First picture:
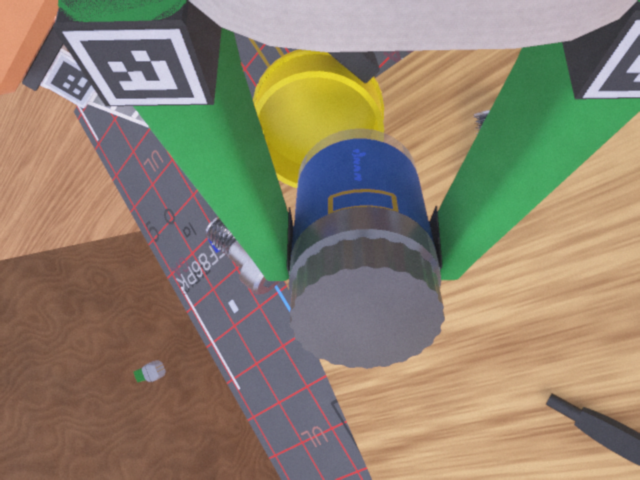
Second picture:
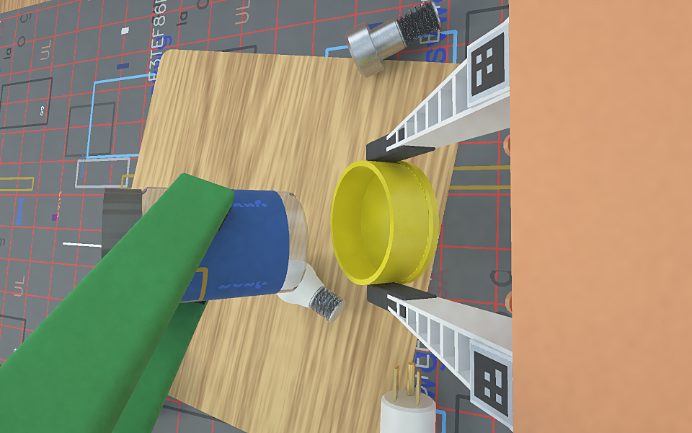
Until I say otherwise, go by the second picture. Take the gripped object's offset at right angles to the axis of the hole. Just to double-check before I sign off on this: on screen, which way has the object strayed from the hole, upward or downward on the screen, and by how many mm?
Downward, 8.2 mm
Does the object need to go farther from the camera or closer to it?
Closer to the camera, by 15.0 mm.
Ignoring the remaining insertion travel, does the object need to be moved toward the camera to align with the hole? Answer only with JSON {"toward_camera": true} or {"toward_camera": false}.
{"toward_camera": true}
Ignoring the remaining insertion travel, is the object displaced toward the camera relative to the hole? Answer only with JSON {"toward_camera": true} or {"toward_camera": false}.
{"toward_camera": false}
